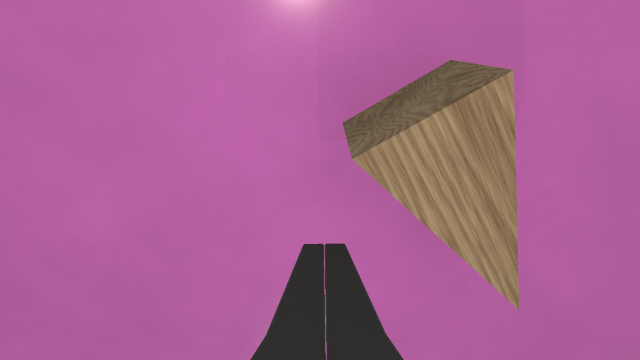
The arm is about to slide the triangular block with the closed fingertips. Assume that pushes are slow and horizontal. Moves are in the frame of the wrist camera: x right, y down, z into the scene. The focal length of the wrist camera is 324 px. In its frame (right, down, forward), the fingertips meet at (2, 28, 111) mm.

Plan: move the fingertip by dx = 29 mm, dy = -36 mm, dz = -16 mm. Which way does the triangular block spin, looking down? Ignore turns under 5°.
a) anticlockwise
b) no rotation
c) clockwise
c

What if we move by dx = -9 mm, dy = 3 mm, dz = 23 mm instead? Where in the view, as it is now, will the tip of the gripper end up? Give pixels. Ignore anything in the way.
(301, 253)

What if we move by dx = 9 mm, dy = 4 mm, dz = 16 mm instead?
(347, 261)

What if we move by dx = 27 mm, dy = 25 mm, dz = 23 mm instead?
(389, 308)

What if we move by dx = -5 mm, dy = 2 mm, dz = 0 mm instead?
(311, 267)
